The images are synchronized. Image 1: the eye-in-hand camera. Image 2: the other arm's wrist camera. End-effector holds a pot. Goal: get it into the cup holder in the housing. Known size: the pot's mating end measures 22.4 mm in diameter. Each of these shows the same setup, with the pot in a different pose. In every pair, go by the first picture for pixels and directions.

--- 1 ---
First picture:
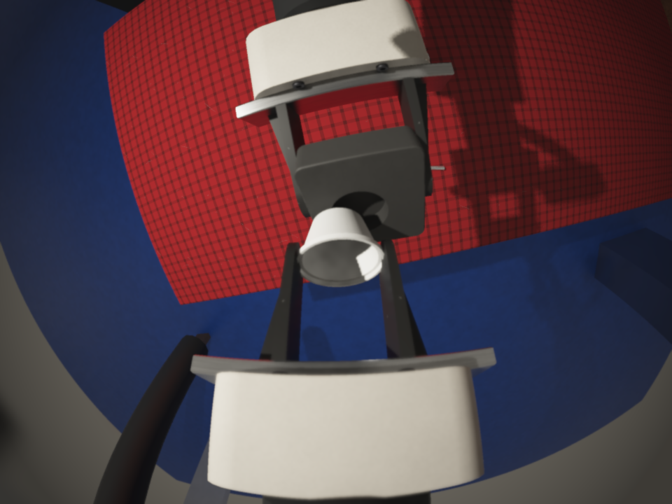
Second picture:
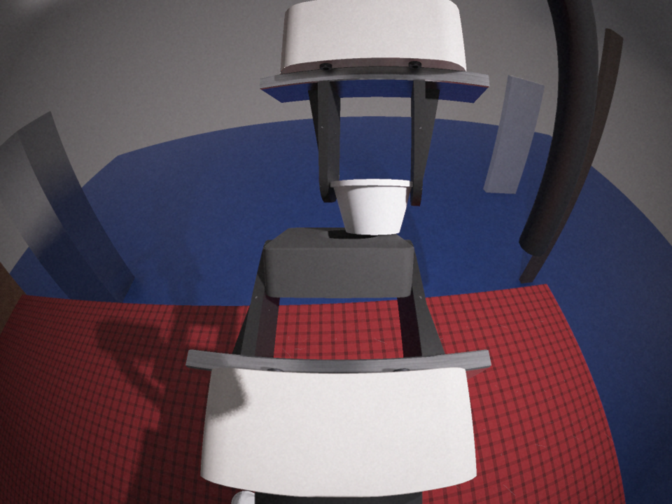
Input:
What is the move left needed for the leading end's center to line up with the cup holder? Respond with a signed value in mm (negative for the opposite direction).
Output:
-10
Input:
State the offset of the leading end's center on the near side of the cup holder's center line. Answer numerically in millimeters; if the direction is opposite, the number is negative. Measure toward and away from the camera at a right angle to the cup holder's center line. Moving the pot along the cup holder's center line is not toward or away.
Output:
-6
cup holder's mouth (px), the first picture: [359, 213]

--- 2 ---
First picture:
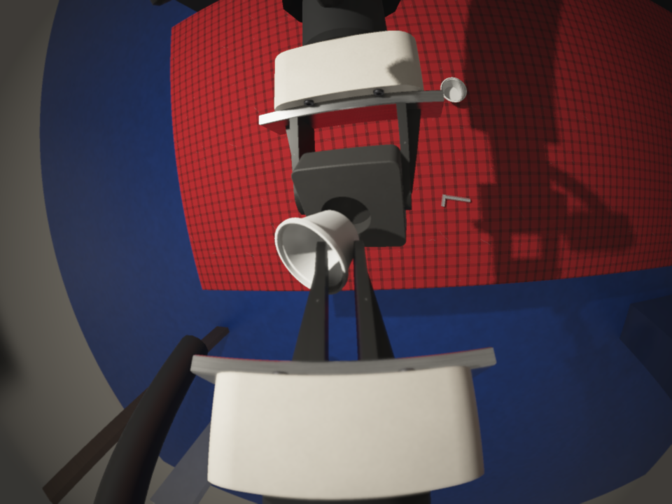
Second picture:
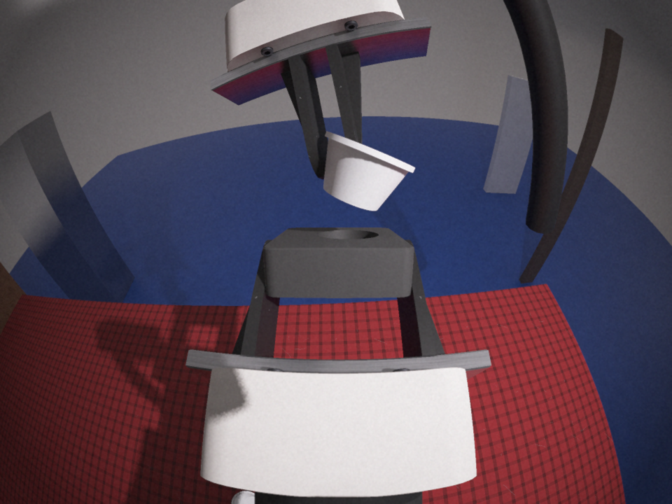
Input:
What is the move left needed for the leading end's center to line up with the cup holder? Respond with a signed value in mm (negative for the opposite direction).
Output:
-2
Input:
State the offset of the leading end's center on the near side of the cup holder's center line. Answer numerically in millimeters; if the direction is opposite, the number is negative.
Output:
+3
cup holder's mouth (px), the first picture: [345, 217]

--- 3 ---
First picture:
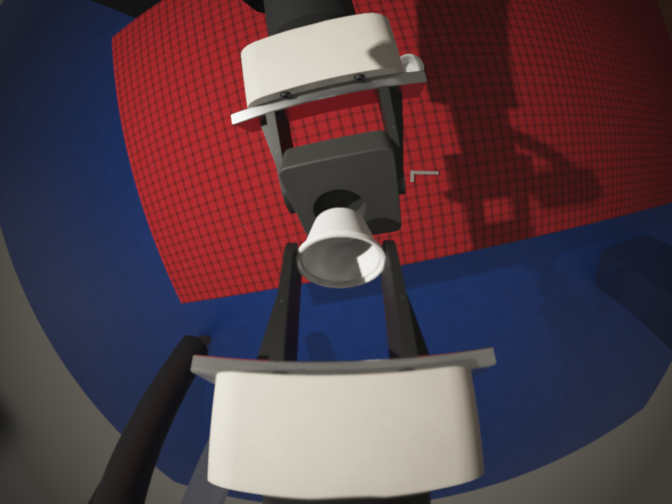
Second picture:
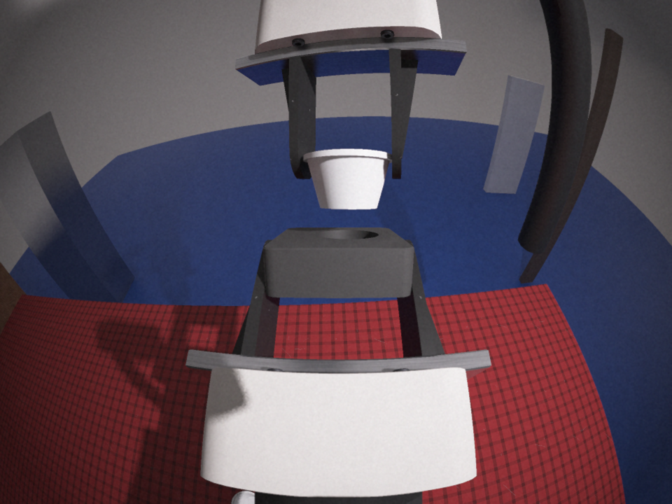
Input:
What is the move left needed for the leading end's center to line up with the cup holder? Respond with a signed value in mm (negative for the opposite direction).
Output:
0
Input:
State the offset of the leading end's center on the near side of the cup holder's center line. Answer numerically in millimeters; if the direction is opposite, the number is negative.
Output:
0
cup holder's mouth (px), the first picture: [339, 209]
